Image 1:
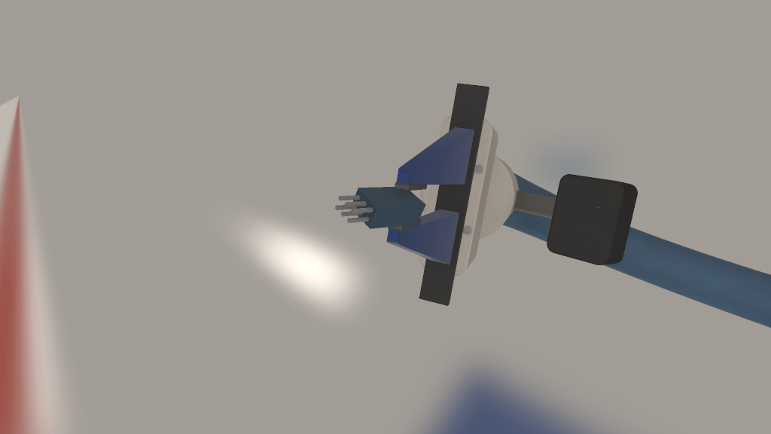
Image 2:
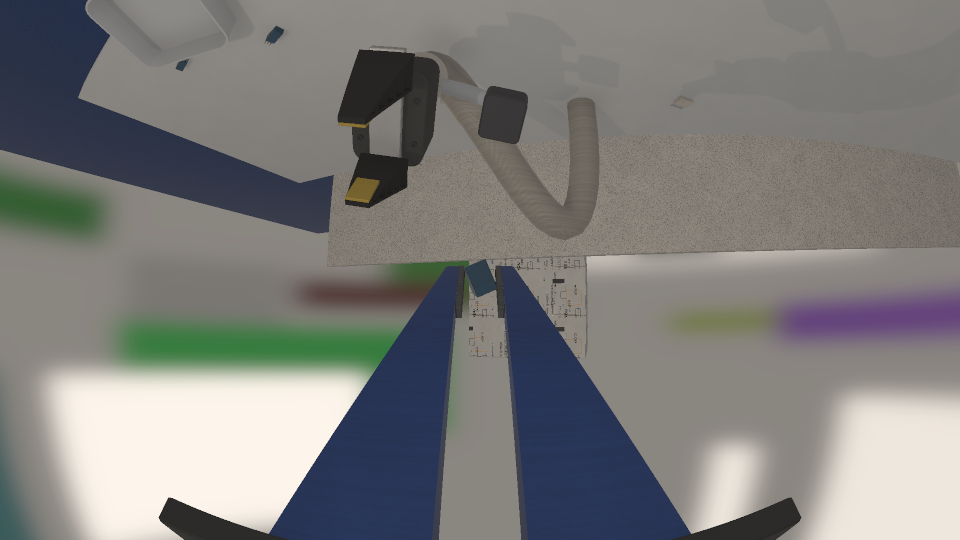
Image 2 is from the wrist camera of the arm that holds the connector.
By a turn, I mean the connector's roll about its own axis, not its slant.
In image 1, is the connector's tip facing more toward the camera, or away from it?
toward
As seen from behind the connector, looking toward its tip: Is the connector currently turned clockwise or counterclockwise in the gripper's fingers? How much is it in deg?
counterclockwise, 23 degrees
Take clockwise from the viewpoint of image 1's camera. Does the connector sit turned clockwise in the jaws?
yes
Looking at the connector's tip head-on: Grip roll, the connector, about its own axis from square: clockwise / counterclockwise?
clockwise
